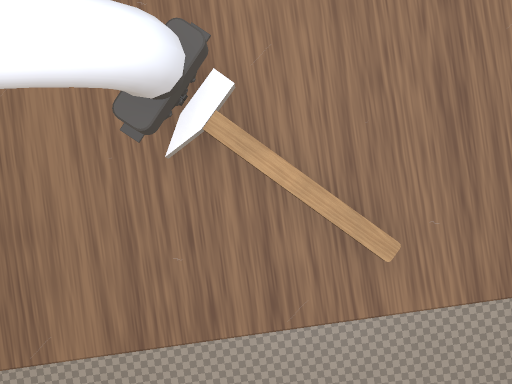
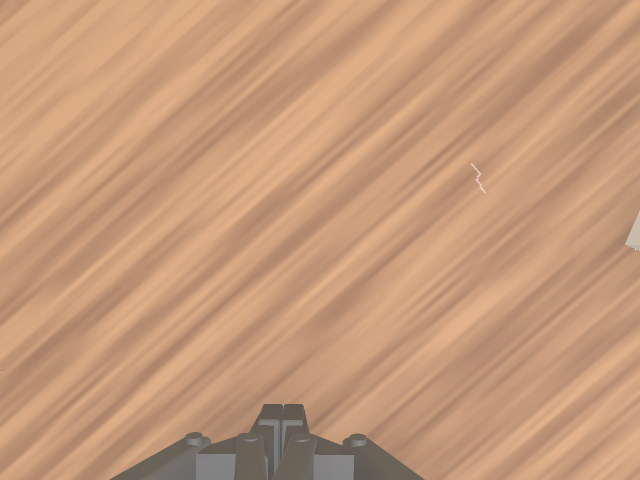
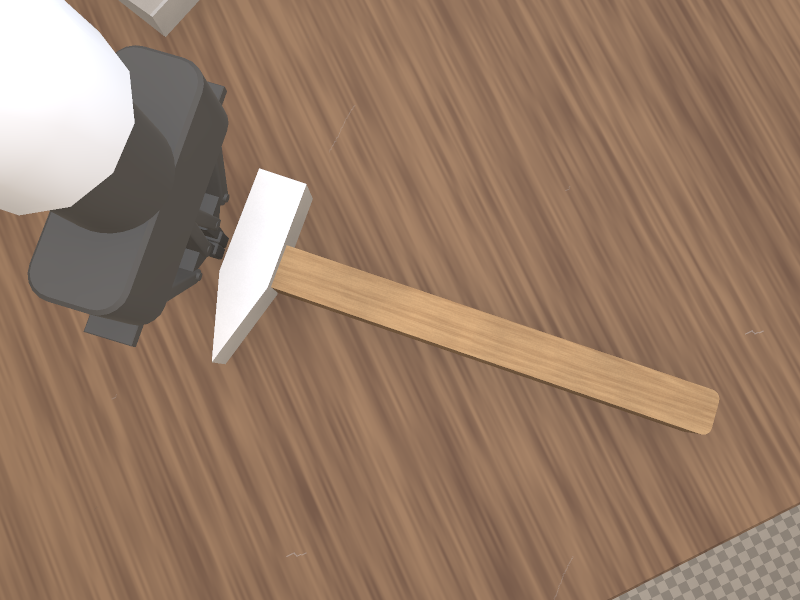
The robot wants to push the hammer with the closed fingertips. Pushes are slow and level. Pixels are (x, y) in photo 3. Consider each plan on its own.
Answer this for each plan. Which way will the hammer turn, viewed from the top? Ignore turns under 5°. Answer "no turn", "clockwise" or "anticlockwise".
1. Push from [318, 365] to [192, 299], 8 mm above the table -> clockwise
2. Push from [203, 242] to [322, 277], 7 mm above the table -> no turn
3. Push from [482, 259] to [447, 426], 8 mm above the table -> clockwise
